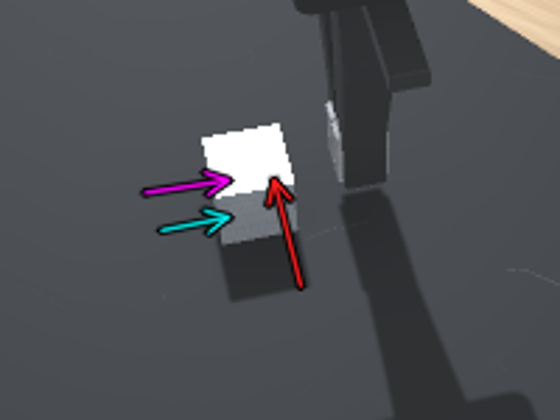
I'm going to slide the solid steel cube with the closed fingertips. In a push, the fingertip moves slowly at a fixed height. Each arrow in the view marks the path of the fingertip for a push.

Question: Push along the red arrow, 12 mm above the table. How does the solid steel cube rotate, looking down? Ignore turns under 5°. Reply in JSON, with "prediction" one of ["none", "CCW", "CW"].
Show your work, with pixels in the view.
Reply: The push goes from [301, 286] to [274, 180].
In the view, it goes mostly up.
The center of mass is at [250, 184].
The push's line passes right of the center of mass.
Pushing up, right of the center of mass, turns it counterclockwise.
Answer: {"prediction": "CCW"}
